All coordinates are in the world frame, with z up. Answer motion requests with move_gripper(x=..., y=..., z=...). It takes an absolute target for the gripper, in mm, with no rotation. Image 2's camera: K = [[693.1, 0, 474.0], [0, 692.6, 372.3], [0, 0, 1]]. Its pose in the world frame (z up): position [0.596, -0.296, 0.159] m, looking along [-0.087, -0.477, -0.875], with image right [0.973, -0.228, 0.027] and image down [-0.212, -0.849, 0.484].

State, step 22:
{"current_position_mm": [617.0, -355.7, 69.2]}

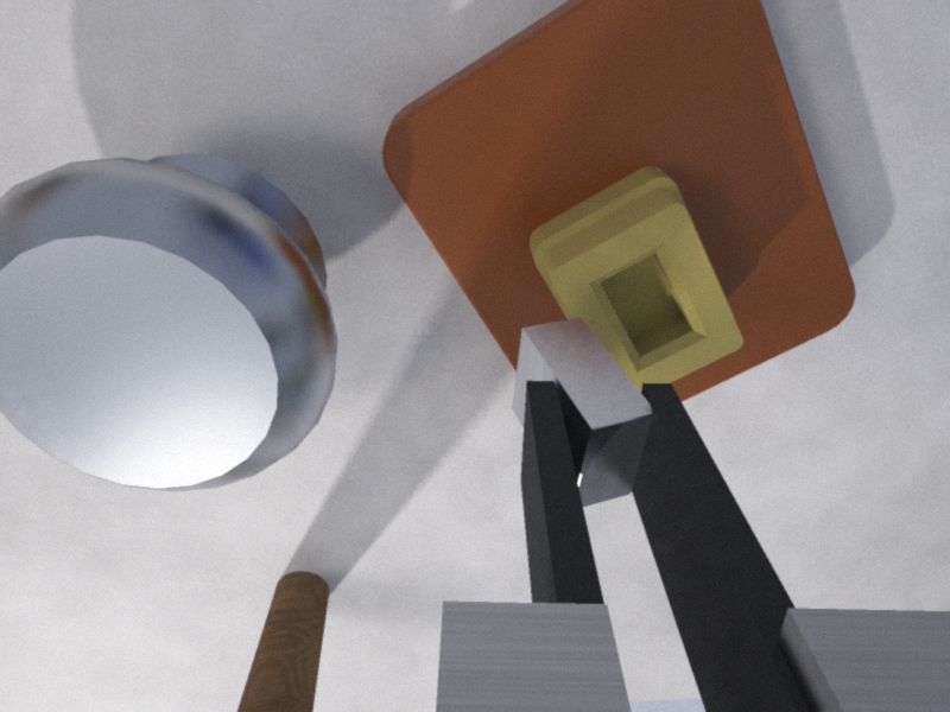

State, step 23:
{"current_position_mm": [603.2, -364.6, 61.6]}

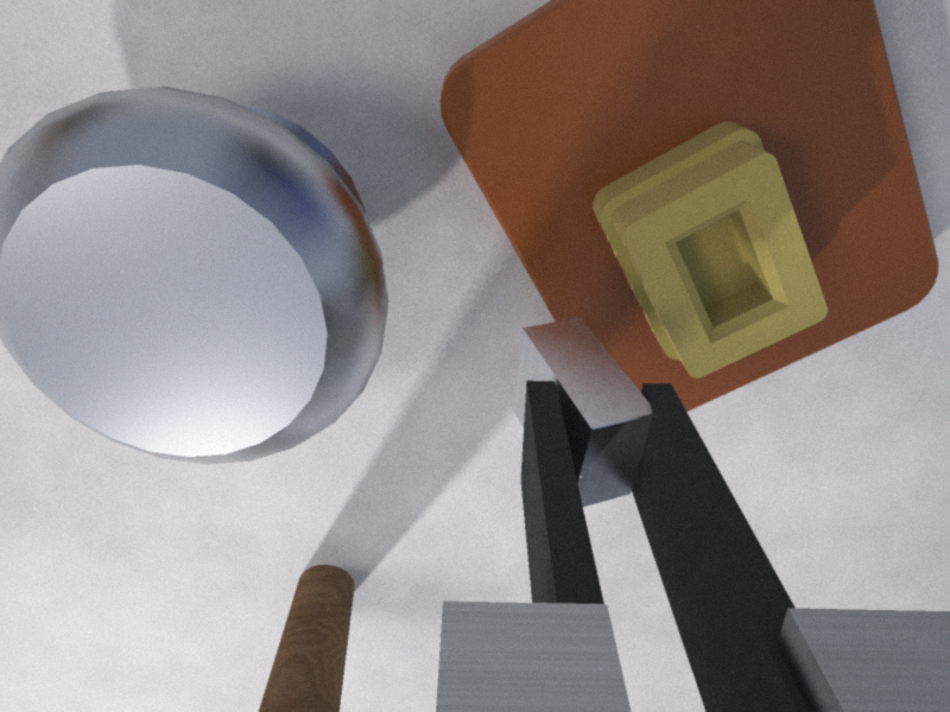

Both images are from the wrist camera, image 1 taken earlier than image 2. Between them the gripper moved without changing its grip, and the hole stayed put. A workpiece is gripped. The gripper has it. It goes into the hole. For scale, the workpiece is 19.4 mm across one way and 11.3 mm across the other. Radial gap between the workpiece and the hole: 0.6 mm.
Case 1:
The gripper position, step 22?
[617.0, -355.7, 69.2]

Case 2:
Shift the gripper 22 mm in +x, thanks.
move_gripper(x=625.2, y=-364.6, z=61.6)
